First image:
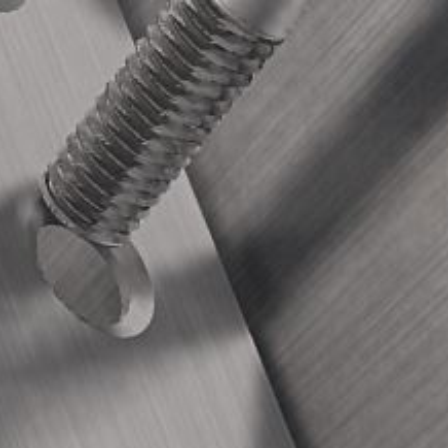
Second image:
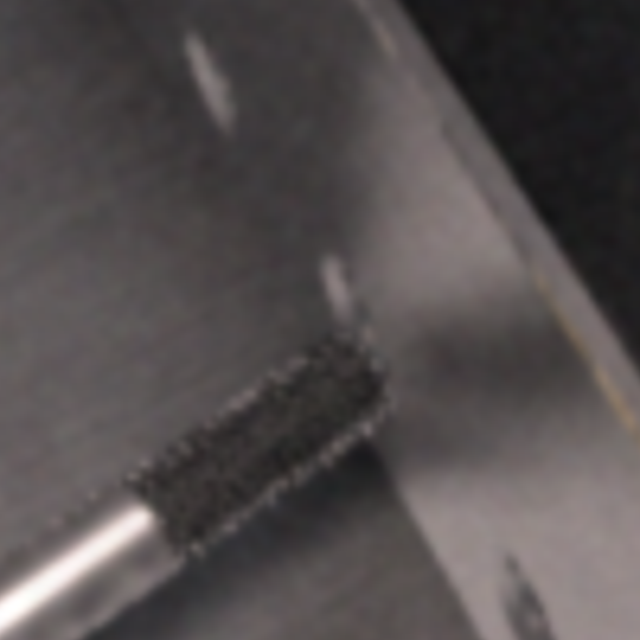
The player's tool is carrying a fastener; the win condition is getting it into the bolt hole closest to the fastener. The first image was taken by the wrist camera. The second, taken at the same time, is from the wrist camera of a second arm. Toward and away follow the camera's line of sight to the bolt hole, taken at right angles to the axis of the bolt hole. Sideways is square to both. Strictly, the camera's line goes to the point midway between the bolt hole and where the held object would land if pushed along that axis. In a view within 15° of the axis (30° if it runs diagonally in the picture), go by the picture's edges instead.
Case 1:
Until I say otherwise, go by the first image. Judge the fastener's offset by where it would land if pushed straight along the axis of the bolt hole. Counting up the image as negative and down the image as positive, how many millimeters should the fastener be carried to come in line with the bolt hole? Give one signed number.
+3.4 mm

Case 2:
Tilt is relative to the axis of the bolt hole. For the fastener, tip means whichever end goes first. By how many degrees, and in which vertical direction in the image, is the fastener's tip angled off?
11° down

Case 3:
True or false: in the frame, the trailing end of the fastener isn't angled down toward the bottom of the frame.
True

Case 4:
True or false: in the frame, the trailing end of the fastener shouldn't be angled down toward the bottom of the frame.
False
